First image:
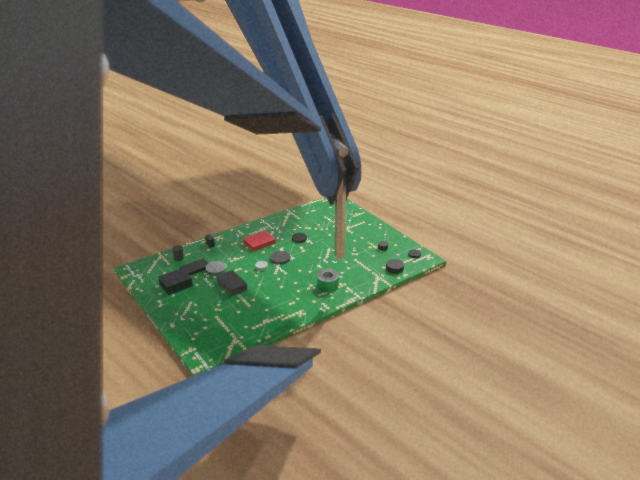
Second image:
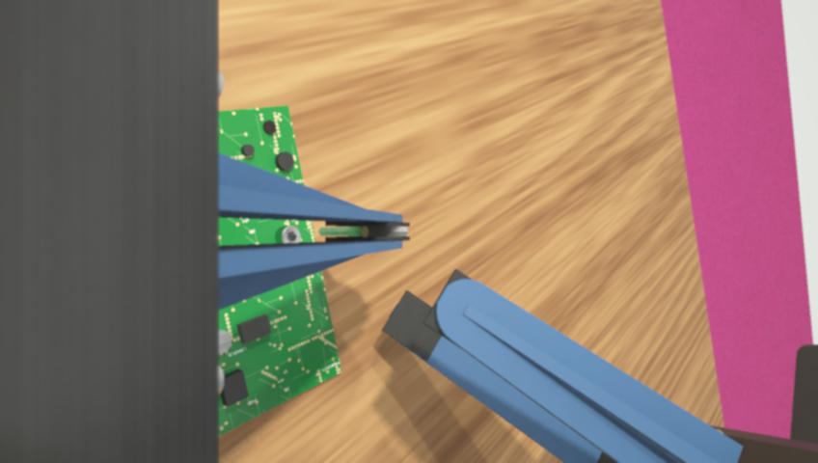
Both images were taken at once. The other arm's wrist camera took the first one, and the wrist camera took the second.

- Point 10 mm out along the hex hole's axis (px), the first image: (328,250)
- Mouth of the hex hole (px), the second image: (292,236)
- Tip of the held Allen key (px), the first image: (339,257)
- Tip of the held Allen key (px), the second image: (322,231)
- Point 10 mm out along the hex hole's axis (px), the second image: (307,236)
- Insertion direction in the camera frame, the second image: [-0.70, 0.01, 0.71]
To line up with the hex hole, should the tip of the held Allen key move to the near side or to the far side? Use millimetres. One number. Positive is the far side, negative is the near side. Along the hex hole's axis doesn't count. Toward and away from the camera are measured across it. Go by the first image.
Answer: 4.5
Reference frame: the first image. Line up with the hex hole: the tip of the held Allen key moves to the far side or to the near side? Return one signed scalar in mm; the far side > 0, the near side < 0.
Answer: 4.5
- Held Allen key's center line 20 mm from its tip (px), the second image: (358,231)
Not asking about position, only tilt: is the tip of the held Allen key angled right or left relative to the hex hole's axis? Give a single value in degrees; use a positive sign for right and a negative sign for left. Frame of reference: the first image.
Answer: 0
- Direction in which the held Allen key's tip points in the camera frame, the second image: [-0.71, 0.00, 0.71]
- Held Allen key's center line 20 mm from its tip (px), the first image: (340,205)
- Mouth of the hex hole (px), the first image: (327,274)
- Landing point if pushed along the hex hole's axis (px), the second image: (305,231)
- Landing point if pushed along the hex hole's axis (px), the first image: (338,281)
